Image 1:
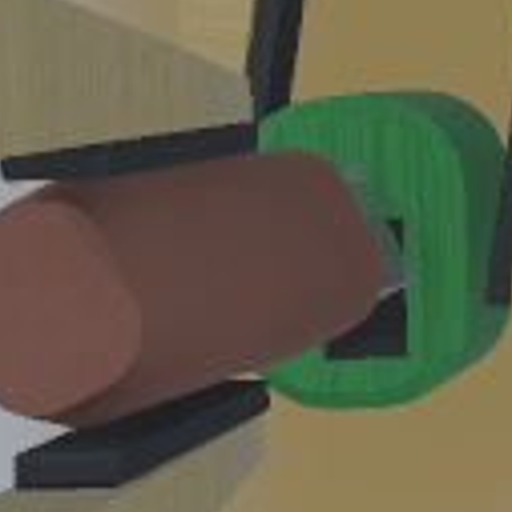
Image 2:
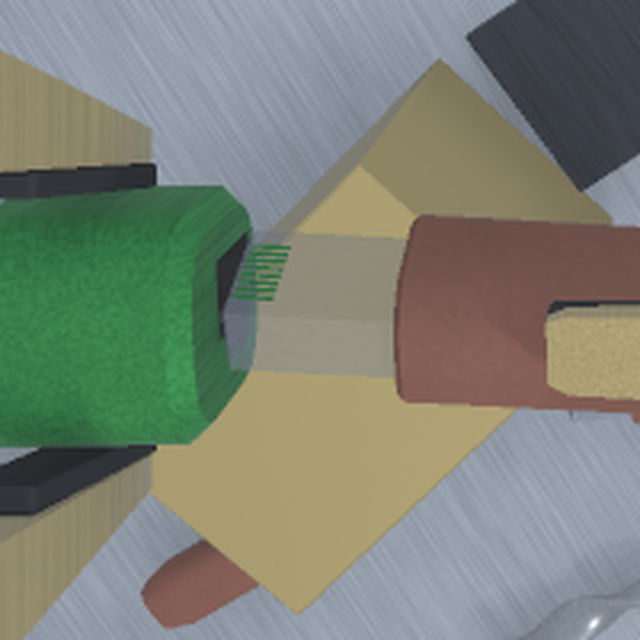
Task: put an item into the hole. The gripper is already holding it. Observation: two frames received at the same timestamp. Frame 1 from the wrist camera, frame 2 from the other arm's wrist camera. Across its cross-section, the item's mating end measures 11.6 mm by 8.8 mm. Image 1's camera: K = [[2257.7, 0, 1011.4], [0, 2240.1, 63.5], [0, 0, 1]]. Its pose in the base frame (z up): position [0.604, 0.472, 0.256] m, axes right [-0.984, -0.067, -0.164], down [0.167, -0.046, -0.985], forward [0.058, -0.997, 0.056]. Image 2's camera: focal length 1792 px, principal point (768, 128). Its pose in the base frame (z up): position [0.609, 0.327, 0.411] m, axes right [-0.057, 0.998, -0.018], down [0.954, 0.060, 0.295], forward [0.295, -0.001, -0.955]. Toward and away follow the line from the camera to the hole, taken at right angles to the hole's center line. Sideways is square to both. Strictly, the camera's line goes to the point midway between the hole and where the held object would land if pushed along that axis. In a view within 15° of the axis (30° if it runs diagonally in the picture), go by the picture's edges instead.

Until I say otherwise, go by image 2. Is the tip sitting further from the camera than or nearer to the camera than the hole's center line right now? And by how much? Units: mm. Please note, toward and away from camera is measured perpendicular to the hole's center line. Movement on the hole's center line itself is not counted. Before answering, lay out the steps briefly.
Image 2: tip at (240, 298), hole at (234, 283)
Image 1: tip at (354, 237), hole at (363, 289)
Let g be the gap along the axis, d the offset away from image 2's camera, and s the offset downward in image 2
s ≈ 1.3 mm
In image 2 it looks 0.5 mm out along the axis: 0.97 g + 0.23 d = 0.5
In image 1 it looks -4.5 mm across the axis (down is positive): 0.82 d - 0.58 s = -4.5
Solving: g = 1.6 mm, d = -4.6 mm
So: nearer, 4.6 mm
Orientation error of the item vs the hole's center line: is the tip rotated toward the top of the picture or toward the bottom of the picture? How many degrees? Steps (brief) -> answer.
Tip at (240, 298)
20 mm back along its center line: (462, 310)
If it were straight, that would be at (463, 295)
The difference has a component of 15.2 px toward the bottom of the picture
At about 11.06 px/mm, that's 15.2 / 11.06 = 1.4 mm
Its back end leans asin(1.4 / 20) = 4° that way, so its tip points toward the top of the picture
So: up, 4°
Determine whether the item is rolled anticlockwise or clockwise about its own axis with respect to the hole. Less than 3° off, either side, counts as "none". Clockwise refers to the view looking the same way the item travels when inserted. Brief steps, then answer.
Across its tip, its midline runs from (235, 260) to (244, 335)
Matched to the hole, that would run from (241, 251) to (239, 345)
So it's rolled about 26° anticlockwise
So: anticlockwise
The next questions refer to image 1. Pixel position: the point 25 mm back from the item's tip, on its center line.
(234, 264)
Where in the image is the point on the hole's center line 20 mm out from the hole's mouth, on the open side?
(289, 319)
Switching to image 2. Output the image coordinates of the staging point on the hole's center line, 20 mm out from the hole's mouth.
(451, 280)
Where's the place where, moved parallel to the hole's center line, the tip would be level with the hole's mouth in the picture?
(221, 298)
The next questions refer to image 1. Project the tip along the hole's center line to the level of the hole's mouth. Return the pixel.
(360, 235)
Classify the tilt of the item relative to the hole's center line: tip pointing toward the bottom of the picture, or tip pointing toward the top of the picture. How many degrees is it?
down, 2°
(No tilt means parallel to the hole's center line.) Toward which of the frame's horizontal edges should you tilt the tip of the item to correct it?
Toward the top edge
